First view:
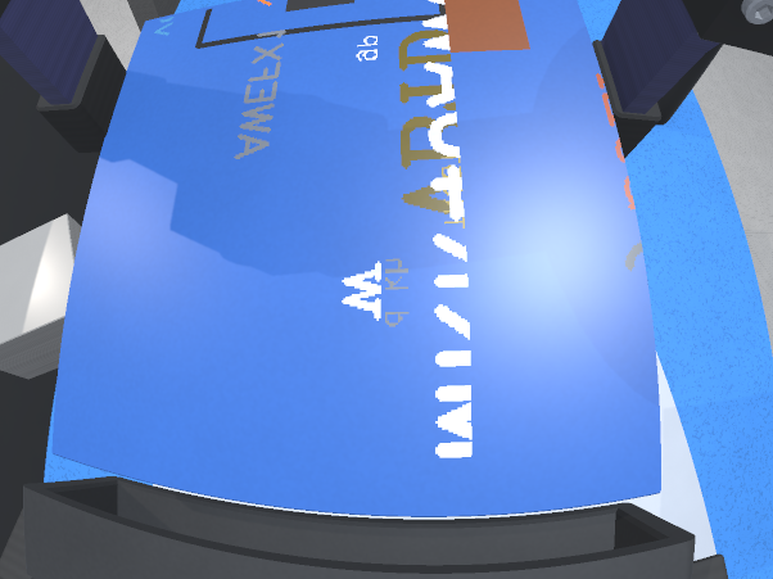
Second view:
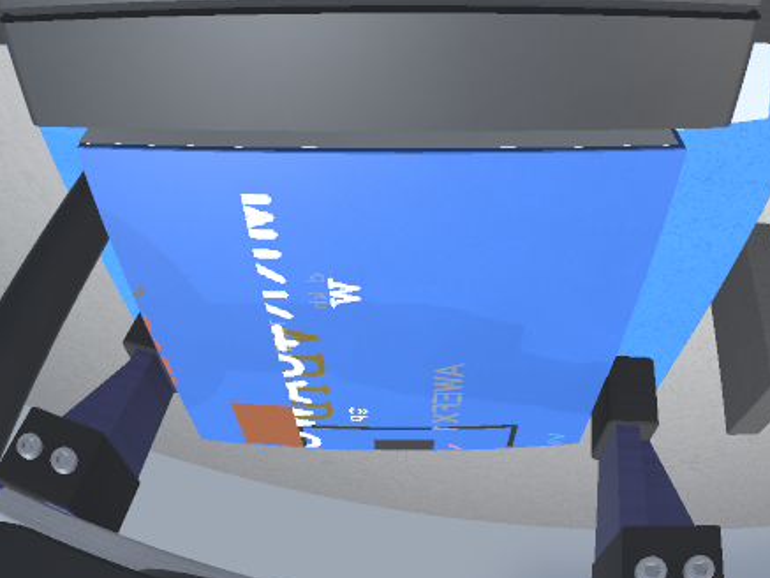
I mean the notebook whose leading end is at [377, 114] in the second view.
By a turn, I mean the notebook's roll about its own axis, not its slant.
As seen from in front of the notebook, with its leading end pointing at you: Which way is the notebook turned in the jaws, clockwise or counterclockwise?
Counterclockwise
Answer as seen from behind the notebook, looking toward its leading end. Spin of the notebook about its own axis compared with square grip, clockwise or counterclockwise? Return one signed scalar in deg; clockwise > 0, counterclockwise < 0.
+10
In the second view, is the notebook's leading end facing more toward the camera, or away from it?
Toward
